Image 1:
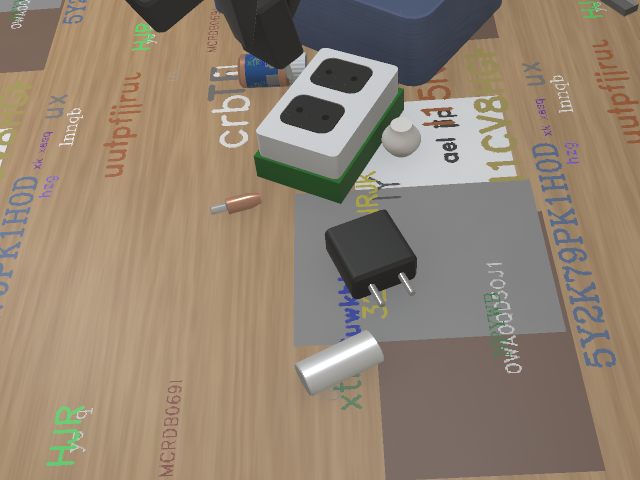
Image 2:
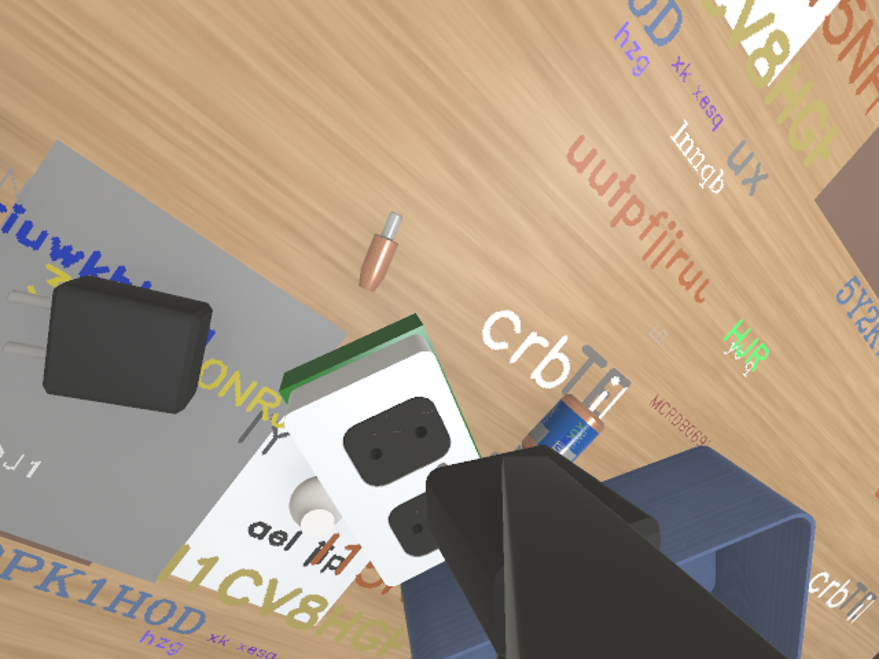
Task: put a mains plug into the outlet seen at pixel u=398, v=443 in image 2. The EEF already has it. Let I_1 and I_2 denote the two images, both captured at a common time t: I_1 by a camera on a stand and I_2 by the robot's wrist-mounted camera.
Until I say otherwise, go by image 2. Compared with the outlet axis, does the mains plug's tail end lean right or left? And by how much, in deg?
Right, 10 deg

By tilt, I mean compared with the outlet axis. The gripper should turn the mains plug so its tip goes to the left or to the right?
So the tip goes to the right.

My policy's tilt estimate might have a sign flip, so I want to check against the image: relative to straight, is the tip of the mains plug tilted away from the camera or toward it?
The tip is tilted away from the camera.

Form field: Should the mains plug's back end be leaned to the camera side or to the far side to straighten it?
The back end should be leaned 6° to the far side.

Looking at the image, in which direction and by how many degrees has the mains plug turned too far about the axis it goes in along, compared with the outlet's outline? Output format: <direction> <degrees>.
clockwise 22
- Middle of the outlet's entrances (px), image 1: (312, 113)
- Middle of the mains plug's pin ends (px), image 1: (281, 71)
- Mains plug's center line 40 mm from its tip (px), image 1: (261, 19)
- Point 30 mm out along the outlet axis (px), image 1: (308, 76)
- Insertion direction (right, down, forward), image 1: [0.08, 0.65, 0.76]
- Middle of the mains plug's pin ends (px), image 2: (468, 462)
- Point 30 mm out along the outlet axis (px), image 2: (411, 494)
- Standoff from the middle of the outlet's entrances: 25.9 mm
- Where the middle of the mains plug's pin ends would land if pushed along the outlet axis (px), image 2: (449, 423)
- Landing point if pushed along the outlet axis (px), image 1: (285, 103)
